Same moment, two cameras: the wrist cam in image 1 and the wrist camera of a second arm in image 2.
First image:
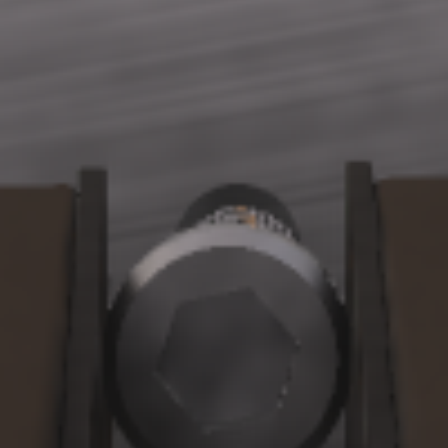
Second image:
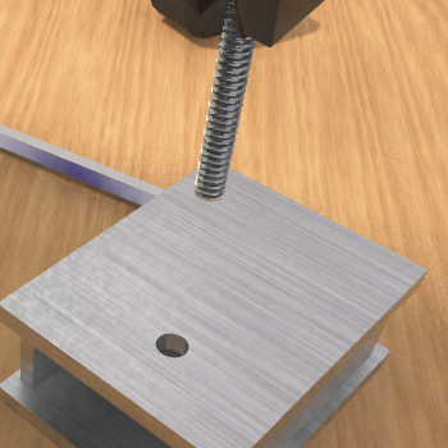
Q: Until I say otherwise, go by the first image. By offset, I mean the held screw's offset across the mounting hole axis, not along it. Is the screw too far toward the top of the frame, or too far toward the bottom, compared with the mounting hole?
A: Too far toward the top

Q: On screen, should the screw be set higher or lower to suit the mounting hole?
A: lower
